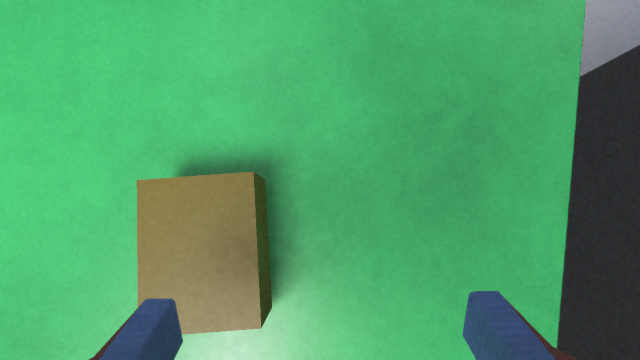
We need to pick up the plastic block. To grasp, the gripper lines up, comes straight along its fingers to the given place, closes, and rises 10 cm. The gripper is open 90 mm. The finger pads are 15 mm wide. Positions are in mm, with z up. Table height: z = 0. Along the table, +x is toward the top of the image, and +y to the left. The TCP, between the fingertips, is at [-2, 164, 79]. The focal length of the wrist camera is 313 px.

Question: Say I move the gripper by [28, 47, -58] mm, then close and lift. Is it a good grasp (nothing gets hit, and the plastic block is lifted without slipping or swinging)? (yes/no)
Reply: yes
